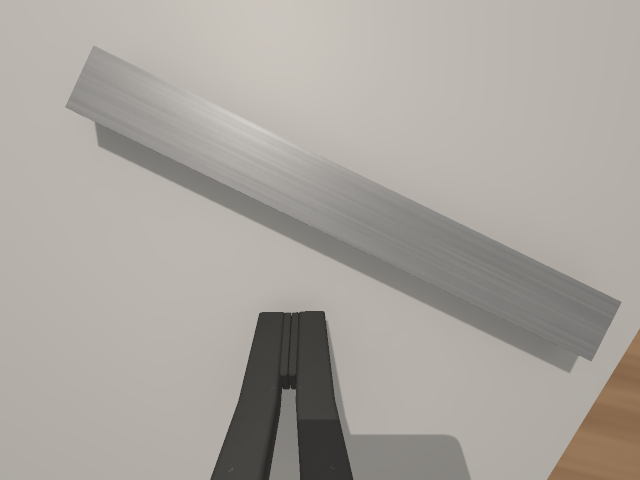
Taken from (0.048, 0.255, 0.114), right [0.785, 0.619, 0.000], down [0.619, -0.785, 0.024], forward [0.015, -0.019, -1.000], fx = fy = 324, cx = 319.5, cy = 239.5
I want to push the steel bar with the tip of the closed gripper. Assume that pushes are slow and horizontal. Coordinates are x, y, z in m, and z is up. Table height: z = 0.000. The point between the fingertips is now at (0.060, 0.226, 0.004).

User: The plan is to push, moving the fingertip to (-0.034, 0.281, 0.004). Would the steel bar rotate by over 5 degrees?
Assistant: Yes

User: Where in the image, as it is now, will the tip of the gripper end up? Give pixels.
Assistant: (174, 17)

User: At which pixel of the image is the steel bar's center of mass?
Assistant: (343, 206)

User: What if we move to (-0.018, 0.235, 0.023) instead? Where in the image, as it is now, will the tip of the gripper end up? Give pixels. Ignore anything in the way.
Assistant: (90, 143)

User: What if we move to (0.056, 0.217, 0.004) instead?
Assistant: (268, 332)
